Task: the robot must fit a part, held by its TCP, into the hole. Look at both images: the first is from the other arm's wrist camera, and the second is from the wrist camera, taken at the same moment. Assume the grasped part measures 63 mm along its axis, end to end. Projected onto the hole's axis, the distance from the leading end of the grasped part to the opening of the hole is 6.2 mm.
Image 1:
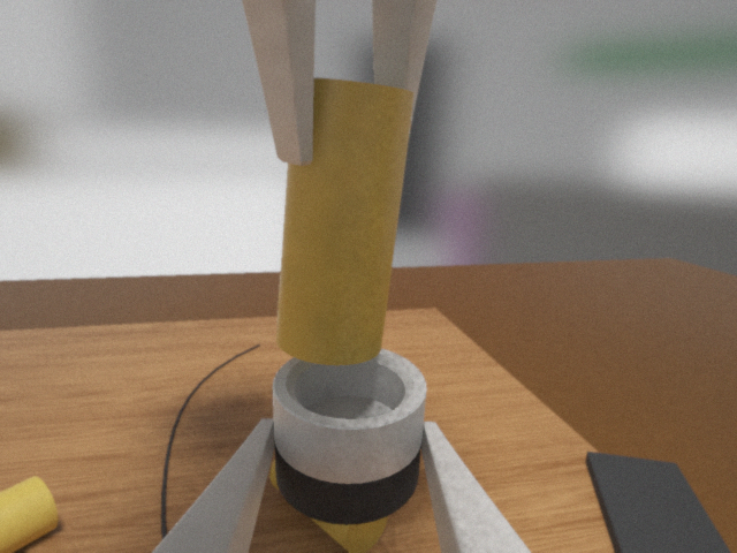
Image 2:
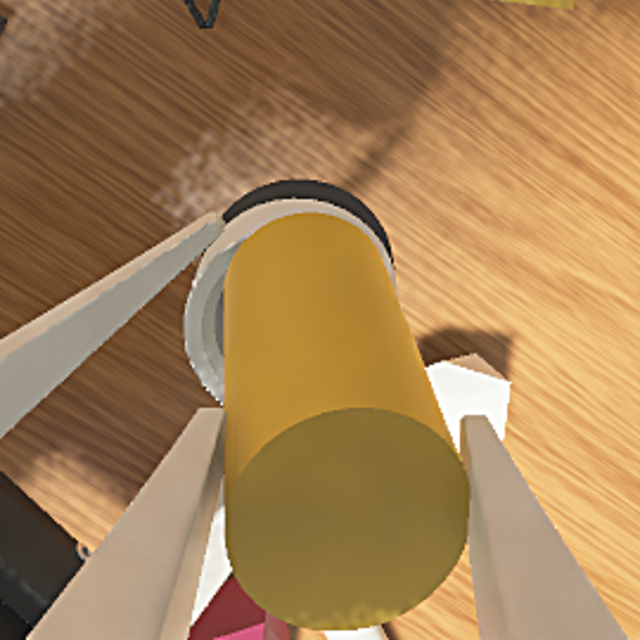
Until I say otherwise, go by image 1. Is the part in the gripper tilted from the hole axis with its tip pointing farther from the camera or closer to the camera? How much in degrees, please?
closer, 4°
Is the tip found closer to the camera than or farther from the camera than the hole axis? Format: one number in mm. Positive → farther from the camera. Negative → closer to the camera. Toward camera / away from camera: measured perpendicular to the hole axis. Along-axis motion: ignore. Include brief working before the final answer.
Image 1: tip at [329, 341], hole at [350, 380]
Image 2: tip at [306, 290], hole at [293, 329]
Let g be the gap along the axis, d the offset away from image 1's camera, and s the offset to the right in image 1
s ≈ -5.6 mm
In image 1 it looks 9.8 mm out along the axis: 0.85 g + 0.53 d + 0.01 s = 9.8
In image 2 it looks -6.6 mm out along the axis: 0.43 g - 0.68 d + 0.6 s = -6.6
Solving: g = 6.2 mm, d = 8.7 mm
Answer: 8.7
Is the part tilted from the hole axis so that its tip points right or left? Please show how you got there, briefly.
Tip at [329, 341]
50 mm back along its center line: [348, 146]
If it were straight, that would be at [331, 146]
The difference has a component of 16.8 px right
At about 4.31 px/mm, that's 16.8 / 4.31 = 3.9 mm
Its back end leans asin(3.9 / 50) = 4° that way, so its tip points left
Answer: left
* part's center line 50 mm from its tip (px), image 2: [337, 454]
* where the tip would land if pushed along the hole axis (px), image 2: [307, 276]
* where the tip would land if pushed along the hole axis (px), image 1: [329, 362]
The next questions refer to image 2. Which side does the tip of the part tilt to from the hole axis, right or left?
left
